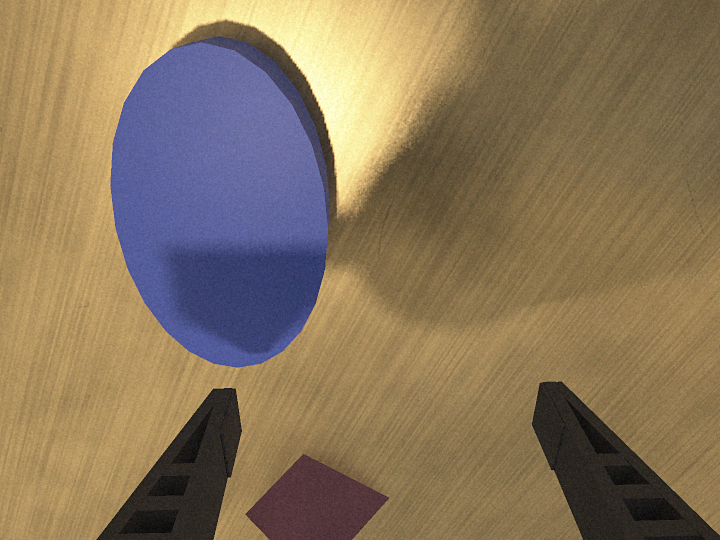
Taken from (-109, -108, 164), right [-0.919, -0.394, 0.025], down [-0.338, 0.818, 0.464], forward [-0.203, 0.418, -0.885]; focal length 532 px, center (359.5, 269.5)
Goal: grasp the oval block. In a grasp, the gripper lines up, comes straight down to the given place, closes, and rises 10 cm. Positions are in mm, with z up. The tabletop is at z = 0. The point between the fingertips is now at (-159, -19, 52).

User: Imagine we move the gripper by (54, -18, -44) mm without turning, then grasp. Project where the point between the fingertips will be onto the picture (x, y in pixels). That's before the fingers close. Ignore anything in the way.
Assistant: (247, 220)

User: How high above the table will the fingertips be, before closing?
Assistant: 8 mm

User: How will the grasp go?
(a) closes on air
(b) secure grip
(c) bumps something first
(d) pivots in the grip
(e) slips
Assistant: b

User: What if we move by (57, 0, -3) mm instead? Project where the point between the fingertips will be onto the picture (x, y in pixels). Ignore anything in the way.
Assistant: (187, 336)

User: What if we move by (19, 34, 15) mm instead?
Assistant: (278, 512)
